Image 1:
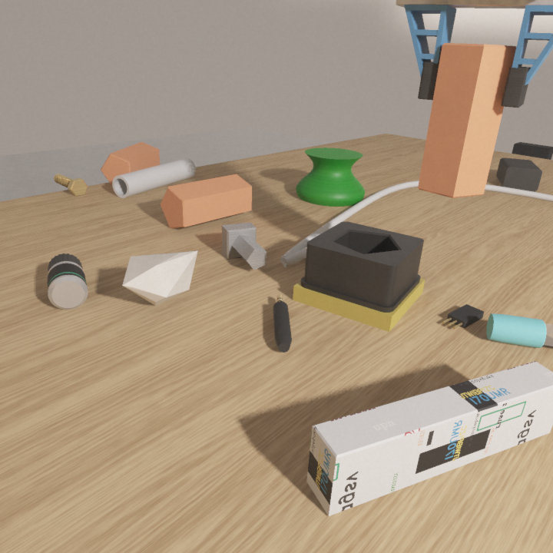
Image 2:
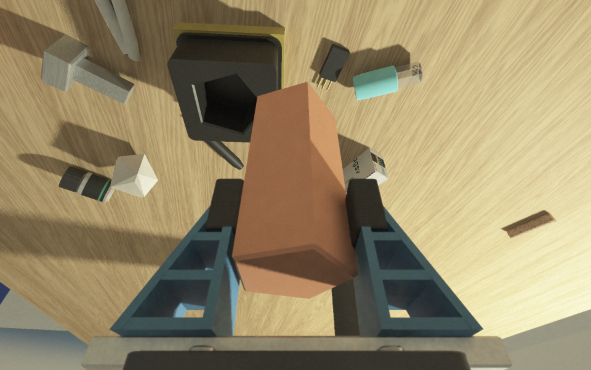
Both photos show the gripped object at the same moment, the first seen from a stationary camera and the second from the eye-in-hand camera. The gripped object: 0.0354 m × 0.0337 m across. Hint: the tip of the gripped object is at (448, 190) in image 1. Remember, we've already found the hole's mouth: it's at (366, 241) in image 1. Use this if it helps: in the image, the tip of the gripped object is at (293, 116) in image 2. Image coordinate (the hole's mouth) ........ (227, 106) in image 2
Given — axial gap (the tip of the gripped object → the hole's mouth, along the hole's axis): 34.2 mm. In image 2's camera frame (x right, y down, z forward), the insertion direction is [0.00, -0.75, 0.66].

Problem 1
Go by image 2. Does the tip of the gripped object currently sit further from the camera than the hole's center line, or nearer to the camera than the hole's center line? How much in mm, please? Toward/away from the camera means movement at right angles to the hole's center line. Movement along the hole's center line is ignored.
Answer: nearer, 26.3 mm
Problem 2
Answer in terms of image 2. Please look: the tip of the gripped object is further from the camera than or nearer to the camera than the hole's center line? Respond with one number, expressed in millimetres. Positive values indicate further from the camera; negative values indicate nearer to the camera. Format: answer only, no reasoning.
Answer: -26.3
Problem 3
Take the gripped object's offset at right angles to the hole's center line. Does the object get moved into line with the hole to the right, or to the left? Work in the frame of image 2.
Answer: left
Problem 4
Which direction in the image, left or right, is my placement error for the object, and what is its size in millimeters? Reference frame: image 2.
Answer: Right, 33.1 mm
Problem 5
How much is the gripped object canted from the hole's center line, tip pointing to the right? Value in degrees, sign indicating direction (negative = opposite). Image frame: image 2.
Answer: 0.0
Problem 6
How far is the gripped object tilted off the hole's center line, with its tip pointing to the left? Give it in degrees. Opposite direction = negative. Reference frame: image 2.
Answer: 0.0
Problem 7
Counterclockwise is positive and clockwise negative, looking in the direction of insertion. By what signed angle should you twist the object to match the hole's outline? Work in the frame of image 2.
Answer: -2.8°
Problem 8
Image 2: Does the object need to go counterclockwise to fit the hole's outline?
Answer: No
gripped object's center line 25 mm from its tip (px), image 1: (457, 145)
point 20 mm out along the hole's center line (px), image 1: (370, 209)
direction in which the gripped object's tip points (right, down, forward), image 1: [-0.04, 0.90, 0.43]
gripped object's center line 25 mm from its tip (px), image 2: (293, 154)
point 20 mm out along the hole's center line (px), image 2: (221, 128)
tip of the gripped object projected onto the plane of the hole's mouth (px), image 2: (294, 77)
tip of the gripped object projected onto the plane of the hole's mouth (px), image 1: (437, 246)
